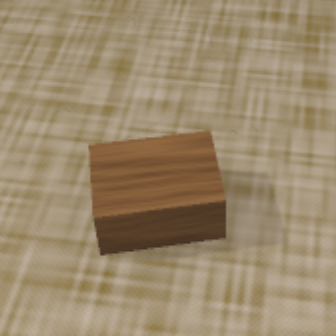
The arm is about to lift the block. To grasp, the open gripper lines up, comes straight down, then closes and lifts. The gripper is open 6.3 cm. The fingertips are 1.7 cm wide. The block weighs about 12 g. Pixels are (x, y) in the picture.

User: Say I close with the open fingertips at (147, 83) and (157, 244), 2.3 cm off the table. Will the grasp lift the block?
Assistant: No
